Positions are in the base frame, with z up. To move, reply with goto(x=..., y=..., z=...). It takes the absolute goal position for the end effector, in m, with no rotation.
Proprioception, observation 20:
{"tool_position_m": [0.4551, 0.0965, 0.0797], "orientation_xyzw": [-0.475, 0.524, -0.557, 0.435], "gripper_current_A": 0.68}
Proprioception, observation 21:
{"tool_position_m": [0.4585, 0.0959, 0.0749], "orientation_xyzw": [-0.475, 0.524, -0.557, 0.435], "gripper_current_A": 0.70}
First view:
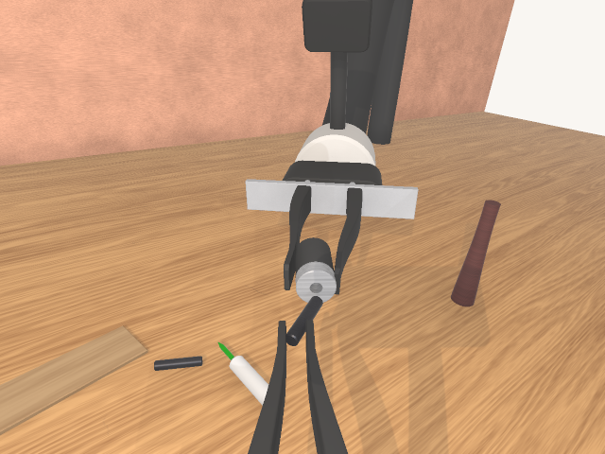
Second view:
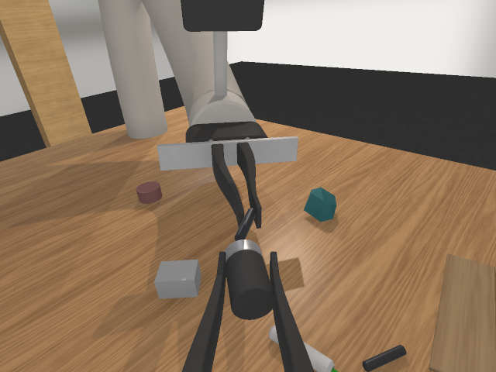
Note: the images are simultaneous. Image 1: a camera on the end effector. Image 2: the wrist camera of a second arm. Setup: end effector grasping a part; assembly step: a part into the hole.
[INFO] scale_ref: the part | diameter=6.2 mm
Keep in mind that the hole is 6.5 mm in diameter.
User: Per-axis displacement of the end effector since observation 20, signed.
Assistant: [0.0034, -0.0006, -0.0048]

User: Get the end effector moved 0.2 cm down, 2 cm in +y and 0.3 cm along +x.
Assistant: goto(x=0.4615, y=0.1159, z=0.0729)
